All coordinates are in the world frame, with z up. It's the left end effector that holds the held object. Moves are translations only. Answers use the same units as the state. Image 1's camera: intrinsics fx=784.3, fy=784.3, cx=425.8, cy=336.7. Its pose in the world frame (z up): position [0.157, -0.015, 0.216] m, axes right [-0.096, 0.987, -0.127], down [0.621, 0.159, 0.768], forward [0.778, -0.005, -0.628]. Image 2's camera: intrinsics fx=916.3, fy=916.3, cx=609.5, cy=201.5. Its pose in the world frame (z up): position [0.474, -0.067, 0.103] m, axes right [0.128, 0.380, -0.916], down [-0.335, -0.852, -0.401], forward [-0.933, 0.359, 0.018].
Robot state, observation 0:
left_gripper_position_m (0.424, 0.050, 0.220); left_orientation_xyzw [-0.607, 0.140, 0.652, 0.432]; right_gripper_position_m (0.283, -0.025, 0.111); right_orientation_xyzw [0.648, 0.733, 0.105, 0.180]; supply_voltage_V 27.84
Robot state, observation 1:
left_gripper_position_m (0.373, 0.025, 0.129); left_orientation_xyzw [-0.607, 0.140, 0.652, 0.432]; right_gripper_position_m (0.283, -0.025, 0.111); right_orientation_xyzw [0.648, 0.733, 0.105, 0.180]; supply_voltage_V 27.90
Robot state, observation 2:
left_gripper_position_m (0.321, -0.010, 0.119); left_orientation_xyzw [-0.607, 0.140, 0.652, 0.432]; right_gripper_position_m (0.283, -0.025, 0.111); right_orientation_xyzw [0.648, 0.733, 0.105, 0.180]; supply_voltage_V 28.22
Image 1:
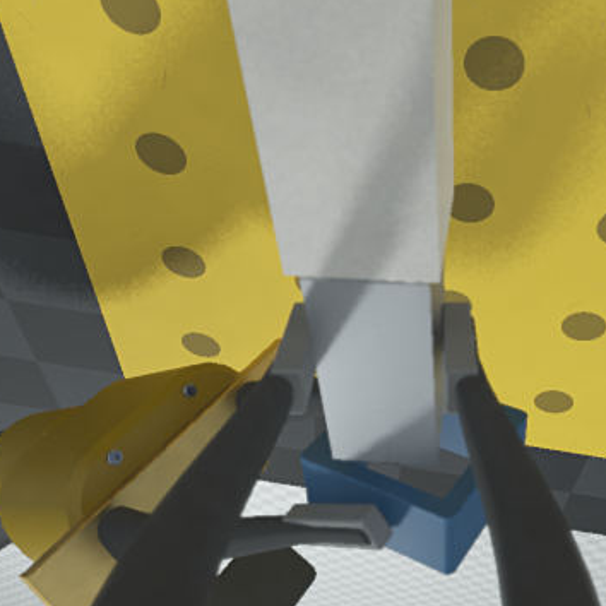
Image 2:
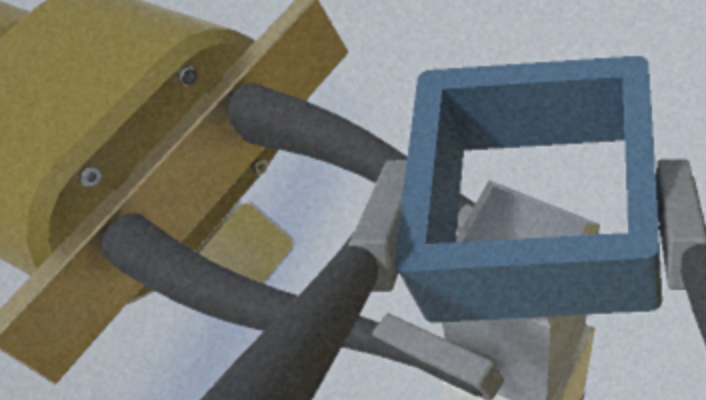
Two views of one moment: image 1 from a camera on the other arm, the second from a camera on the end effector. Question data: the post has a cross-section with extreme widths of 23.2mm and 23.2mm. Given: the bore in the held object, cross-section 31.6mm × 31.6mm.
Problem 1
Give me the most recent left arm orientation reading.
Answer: [-0.607, 0.140, 0.652, 0.432]
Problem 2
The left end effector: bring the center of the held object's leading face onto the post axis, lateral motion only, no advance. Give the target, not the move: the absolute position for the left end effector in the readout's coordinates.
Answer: (0.321, -0.015, 0.122)
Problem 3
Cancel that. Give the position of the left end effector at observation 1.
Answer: (0.373, 0.025, 0.129)
